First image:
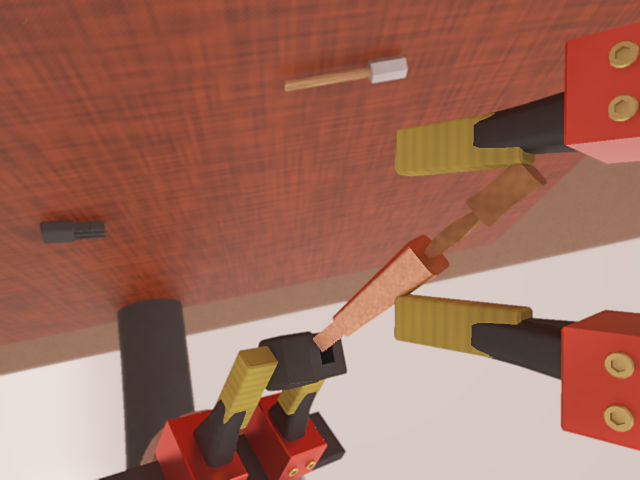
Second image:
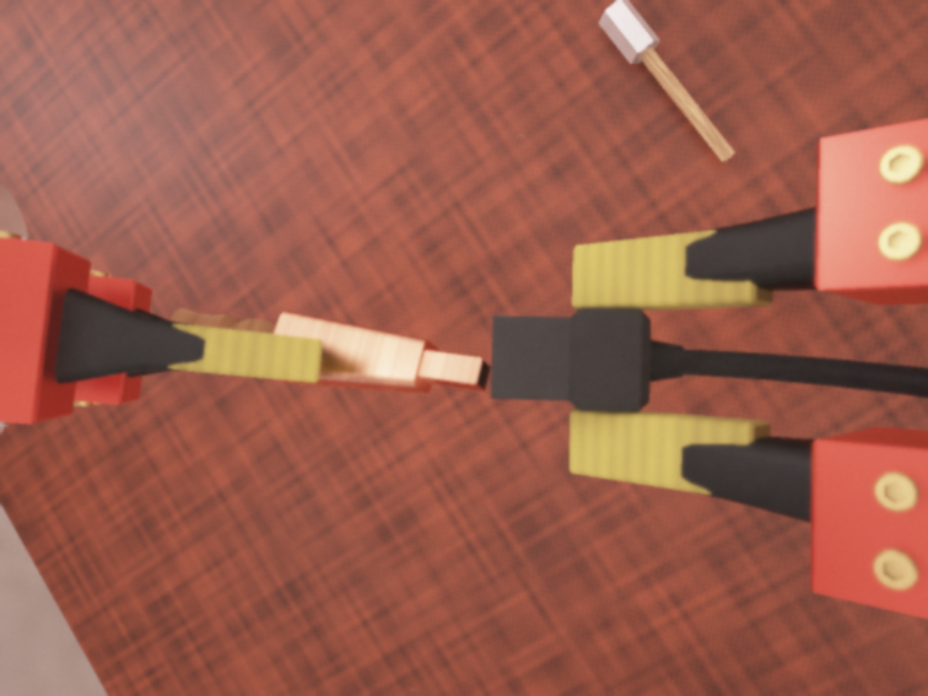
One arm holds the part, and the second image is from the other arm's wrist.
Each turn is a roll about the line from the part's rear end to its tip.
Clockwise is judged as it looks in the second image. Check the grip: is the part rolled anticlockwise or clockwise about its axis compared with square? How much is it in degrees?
Clockwise, 13°
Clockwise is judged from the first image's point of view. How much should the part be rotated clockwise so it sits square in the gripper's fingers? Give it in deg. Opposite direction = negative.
13
